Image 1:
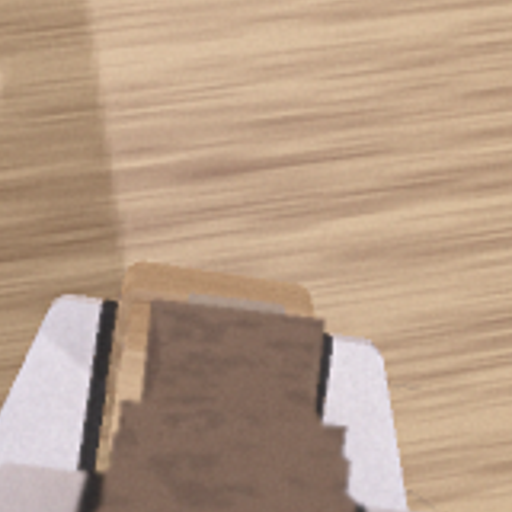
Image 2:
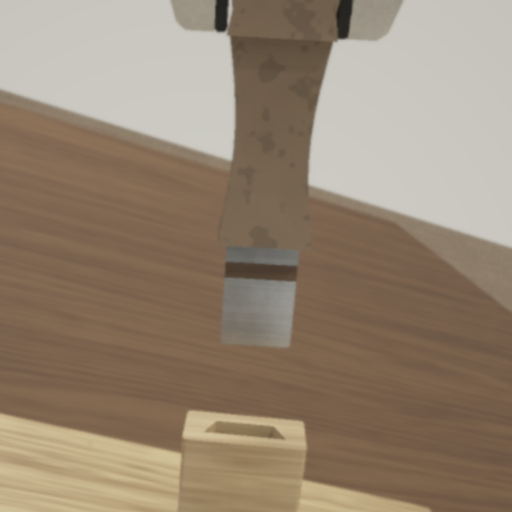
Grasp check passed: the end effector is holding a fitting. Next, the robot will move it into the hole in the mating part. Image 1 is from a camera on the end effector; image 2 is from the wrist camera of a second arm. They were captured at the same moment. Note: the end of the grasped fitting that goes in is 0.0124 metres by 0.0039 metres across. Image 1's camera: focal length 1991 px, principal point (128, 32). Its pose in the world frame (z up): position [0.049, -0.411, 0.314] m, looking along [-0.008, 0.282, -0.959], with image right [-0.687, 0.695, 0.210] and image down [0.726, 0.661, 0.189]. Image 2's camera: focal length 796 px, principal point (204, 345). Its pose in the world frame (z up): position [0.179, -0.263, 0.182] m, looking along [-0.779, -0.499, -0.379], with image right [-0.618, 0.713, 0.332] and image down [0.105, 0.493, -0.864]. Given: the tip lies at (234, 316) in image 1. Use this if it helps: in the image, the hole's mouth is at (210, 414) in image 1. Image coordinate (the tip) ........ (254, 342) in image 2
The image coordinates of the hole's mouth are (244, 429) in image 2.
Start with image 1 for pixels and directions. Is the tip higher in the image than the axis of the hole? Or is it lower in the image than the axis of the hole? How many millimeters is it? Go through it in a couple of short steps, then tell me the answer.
Tip at (234, 316), hole at (210, 414)
Gap along the axis ≈ 11.2 mm
Pushed straight in, it lands at (233, 290)
Its miss has a component of 123.9 px up in the image
Scale that way ≈ 9.25 px/mm
Offset = 123.9 / 9.25 = 13.4 mm
Final answer: Higher, 13.4 mm
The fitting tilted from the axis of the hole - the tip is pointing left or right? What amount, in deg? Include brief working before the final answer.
Tip at (234, 316)
50 mm back along its center line: (223, 497)
If it were straight, that would be at (237, 478)
The difference has a component of 13.9 px left
At about 13.37 px/mm, that's 13.9 / 13.37 = 1.0 mm
Its back end leans asin(1.0 / 50) = 1° that way, so its tip points right
Final answer: Right, 1°
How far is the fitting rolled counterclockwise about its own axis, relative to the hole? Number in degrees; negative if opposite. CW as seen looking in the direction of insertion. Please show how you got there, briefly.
Across its tip, its midline runs from (178, 309) to (290, 322)
Matched to the hole, that would run from (178, 307) to (290, 324)
So it's rolled about 2° counterclockwise
Final answer: 2
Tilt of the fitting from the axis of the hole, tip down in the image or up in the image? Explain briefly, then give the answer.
Tip at (234, 316)
50 mm back along its center line: (223, 497)
If it were straight, that would be at (237, 478)
The difference has a component of 19.4 px down in the image
At about 12.97 px/mm, that's 19.4 / 12.97 = 1.5 mm
Its back end leans asin(1.5 / 50) = 2° that way, so its tip points up in the image
Final answer: Up
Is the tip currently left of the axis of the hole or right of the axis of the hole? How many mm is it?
Right, 2.4 mm
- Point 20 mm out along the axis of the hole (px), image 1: (208, 474)
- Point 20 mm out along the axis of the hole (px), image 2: (255, 317)
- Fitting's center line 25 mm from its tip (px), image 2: (265, 205)
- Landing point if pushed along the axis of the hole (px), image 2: (249, 398)
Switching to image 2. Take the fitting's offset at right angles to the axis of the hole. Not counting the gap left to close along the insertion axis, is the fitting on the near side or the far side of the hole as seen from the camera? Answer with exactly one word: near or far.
far
